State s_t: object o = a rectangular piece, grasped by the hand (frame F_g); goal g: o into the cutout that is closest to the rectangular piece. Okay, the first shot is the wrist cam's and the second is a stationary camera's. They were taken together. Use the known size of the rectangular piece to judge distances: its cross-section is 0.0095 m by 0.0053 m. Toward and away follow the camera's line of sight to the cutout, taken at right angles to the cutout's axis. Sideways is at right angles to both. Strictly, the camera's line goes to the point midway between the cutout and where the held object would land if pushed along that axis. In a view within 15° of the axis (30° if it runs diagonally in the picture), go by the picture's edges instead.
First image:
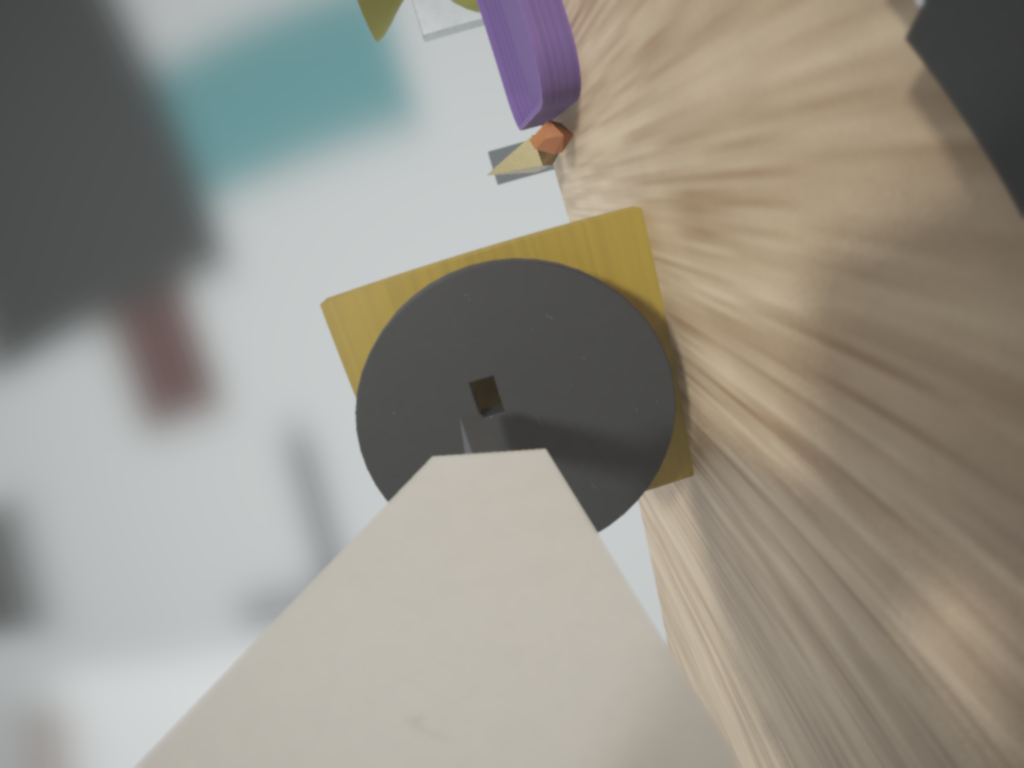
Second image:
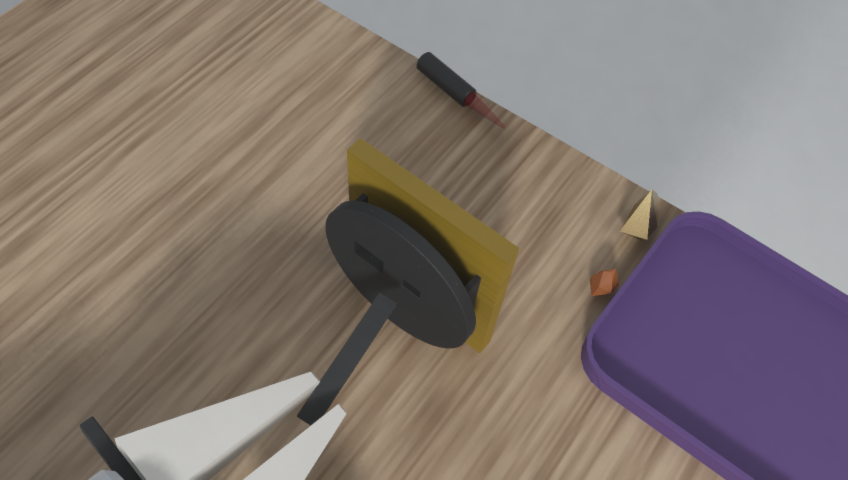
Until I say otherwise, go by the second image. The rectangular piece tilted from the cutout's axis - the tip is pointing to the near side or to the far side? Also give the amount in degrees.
5° to the near side

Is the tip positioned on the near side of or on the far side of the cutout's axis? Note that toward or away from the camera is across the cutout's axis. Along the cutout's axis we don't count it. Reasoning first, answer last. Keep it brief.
The second image: tip at x=387, y=299, cutout at x=410, y=288
The first image: tip at x=473, y=434, cutout at x=487, y=397
Let g be the gap along the axis, d the offset away from the second image's camera, and s the offset to the right in the second image
s ≈ -4.4 mm
In the second image it looks 11.0 mm out along the axis: 0.92 g + 0.39 d = 11.0
In the first image it looks -4.3 mm across the axis (right is positive): 1.0 d + 0.09 s = -4.3
Solving: g = 13.6 mm, d = -3.9 mm
Answer: near side

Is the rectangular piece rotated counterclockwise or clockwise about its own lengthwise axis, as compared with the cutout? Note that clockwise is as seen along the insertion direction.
clockwise

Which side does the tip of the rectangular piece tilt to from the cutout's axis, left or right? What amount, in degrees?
10° left
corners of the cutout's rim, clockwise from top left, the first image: x=469, y=383, x=493, y=375, x=504, y=412, x=481, y=418
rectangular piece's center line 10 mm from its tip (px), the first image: x=477, y=445
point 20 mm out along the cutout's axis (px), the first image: x=490, y=428
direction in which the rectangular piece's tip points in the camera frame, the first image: [-0.16, -0.18, 0.97]
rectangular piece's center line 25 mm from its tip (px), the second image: x=357, y=344
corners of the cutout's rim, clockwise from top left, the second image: x=402, y=278, x=420, y=292, x=419, y=298, x=401, y=285
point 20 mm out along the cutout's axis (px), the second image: x=383, y=317
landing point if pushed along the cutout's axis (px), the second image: x=406, y=280
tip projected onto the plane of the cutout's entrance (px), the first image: x=472, y=412
